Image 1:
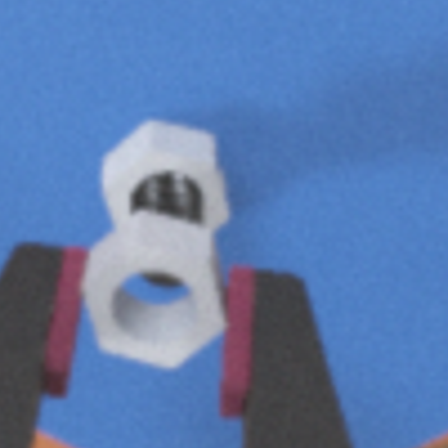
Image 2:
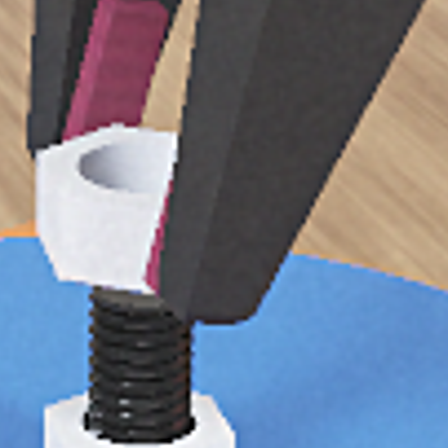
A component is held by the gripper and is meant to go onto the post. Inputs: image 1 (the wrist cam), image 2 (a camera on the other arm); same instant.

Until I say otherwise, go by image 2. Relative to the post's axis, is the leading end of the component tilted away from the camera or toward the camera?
away
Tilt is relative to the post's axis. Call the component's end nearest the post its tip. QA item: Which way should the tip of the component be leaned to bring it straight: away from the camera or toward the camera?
The tip should be leaned 5.7° toward the camera.
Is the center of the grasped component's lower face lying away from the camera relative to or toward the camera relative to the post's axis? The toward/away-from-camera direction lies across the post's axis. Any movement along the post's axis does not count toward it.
toward
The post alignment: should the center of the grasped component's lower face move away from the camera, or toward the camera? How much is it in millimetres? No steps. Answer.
1.8 mm away
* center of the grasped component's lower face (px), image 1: (158, 269)
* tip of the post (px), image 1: (169, 260)
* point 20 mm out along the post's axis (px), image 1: (175, 388)
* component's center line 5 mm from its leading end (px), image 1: (155, 297)
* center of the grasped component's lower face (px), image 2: (134, 251)
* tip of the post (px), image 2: (143, 288)
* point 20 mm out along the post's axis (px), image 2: (151, 29)
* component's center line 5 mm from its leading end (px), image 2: (136, 189)
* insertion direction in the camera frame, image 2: [-0.04, 0.95, 0.30]
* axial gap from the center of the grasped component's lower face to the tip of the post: 3.7 mm
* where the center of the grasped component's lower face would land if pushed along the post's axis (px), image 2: (133, 297)
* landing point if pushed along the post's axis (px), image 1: (157, 248)
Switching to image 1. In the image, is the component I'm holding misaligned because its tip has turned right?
Yes
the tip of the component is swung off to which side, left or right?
right
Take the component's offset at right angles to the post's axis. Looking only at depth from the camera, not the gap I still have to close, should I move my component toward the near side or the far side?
Toward the far side.
